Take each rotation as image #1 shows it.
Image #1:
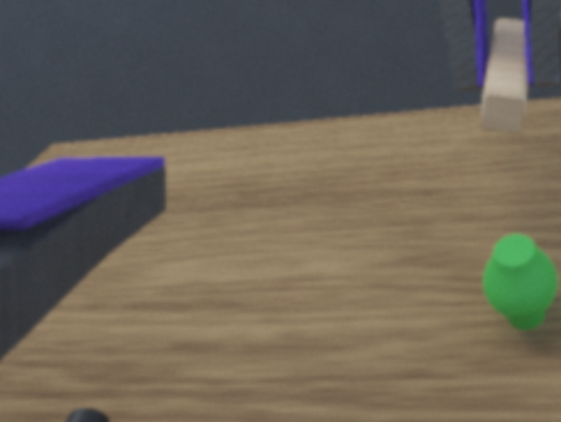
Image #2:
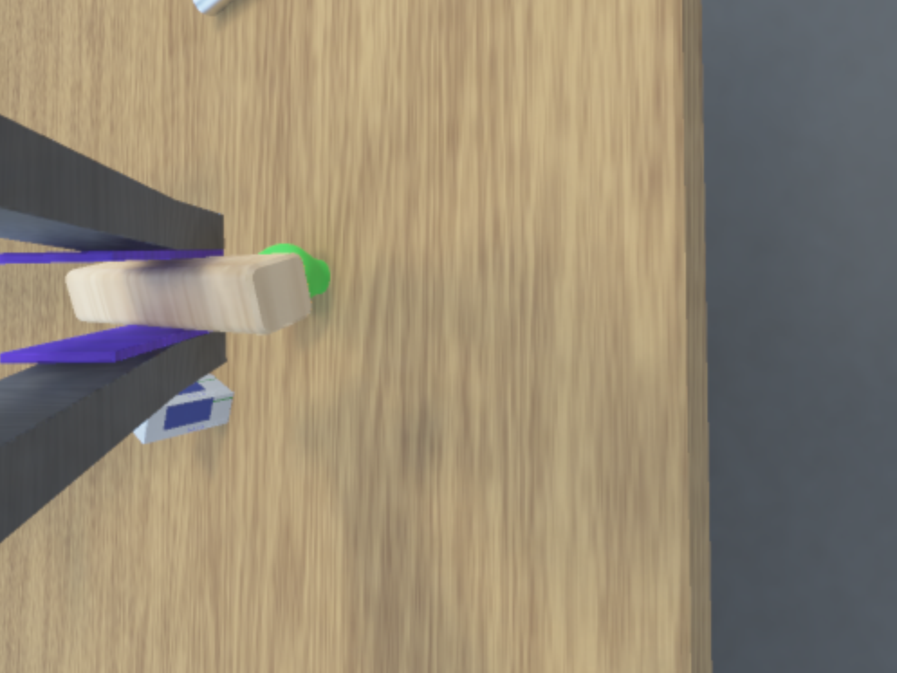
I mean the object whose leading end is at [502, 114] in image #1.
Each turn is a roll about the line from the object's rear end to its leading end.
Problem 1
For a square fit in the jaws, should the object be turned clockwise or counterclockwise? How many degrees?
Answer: 12° counterclockwise
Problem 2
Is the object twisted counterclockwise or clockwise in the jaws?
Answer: clockwise
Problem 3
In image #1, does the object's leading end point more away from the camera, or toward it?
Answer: toward
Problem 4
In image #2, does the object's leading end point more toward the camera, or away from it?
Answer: away
